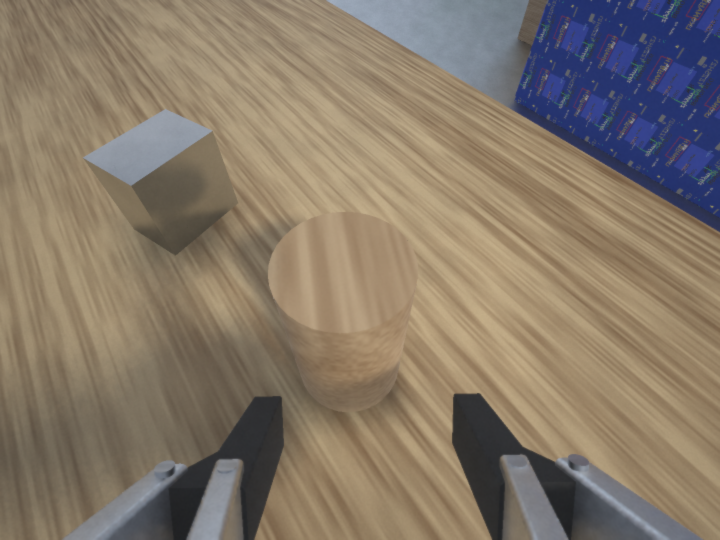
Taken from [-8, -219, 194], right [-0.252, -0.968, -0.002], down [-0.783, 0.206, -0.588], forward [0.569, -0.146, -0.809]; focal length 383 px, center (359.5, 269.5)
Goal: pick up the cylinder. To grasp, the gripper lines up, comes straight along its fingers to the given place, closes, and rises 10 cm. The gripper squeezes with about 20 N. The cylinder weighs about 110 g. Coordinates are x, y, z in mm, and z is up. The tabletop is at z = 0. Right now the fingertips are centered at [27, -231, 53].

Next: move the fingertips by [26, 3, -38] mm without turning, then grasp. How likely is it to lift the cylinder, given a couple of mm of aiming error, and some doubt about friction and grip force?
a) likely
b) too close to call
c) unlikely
b
